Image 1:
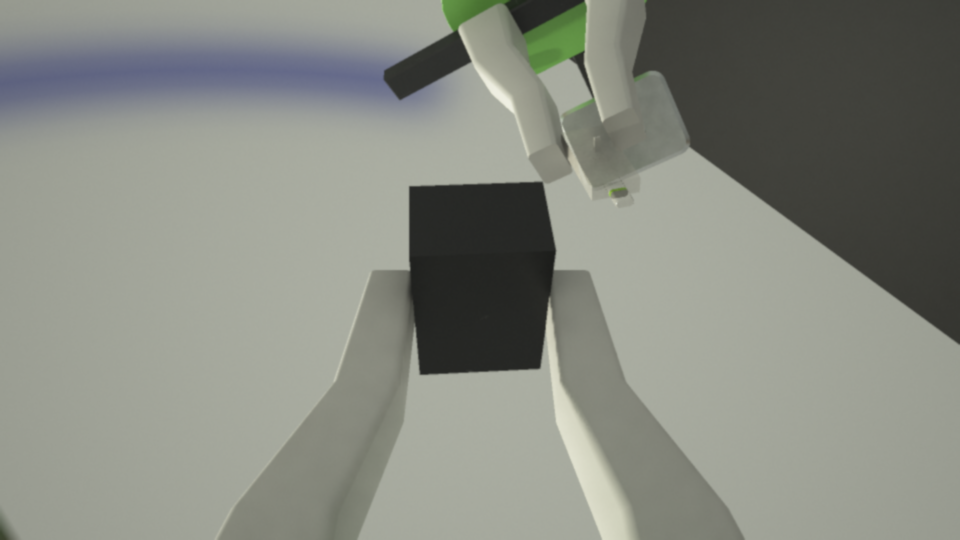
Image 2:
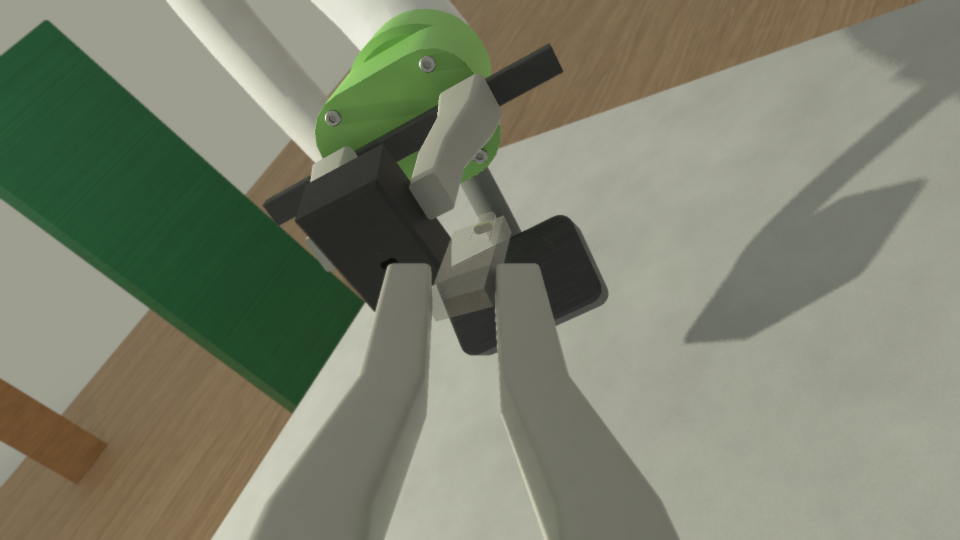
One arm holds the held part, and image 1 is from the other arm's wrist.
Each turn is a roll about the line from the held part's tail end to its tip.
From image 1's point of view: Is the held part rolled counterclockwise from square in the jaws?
no
